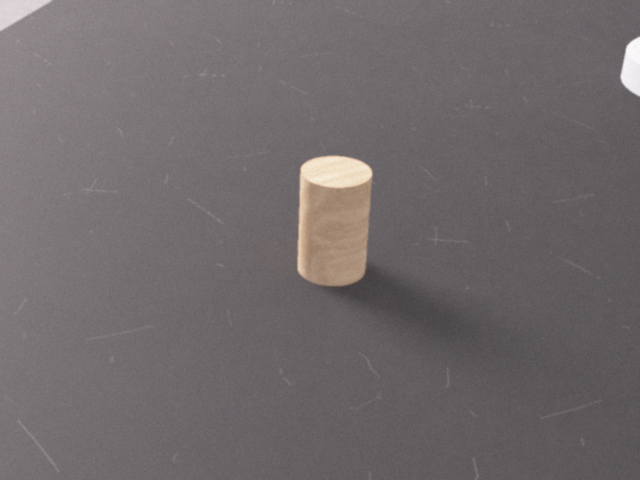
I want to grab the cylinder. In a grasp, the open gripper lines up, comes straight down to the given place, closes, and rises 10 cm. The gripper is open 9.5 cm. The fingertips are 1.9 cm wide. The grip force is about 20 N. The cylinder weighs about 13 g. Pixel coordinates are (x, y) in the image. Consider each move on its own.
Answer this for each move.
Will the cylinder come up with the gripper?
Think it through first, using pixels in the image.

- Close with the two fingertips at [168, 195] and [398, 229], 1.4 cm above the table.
Way in: clear.
The fingers overlap it by 2.7 cm from their tips.
They meet a corner or a slope.
That's too steep for friction to hold.
Answer: No.

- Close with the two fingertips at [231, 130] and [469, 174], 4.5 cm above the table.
Way in: clear.
Between the pads: nothing. They close 0.3 cm short of it.
Answer: No.

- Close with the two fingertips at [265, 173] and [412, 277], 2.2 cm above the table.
Way in: clear.
The fingers overlap it by 2.0 cm from their tips.
Width at the pads: 2.5 cm
Once gripped, the pads press on it head-on.
Weight: about 13 g
Center of mass: [333, 221], 0.1 cm horizontally from the middle of where it's gripped
The pads can hold that.
Answer: Yes.

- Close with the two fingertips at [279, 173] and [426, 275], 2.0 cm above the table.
Way in: clear.
The fingers overlap it by 2.2 cm from their tips.
Width at the pads: 2.5 cm
Once gripped, the pads press on it head-on.
Weight: about 13 g
Center of mass: [333, 221], 0.6 cm horizontally from the middle of where it's gripped
The pads can hold that.
Answer: Yes.

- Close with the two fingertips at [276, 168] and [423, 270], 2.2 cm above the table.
Way in: clear.
The fingers overlap it by 1.9 cm from their tips.
Width at the pads: 2.5 cm
Once gripped, the pads press on it head-on.
Weight: about 13 g
Center of mass: [333, 221], 0.5 cm horizontally from the middle of where it's gripped
The pads can hold that.
Answer: Yes.

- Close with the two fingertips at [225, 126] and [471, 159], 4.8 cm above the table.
Way in: clear.
Between the pads: nothing. They close 0.6 cm short of it.
Answer: No.

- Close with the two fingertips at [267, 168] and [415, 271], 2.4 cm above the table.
Way in: clear.
The fingers overlap it by 1.7 cm from their tips.
Width at the pads: 2.5 cm
Once gripped, the pads press on it head-on.
Weight: about 13 g
Center of mass: [333, 221], 0.1 cm horizontally from the middle of where it's gripped
The pads can hold that.
Answer: Yes.

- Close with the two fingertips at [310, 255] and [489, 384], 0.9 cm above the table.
Way in: a finger hits the cylinder at [330, 173].
Answer: No.
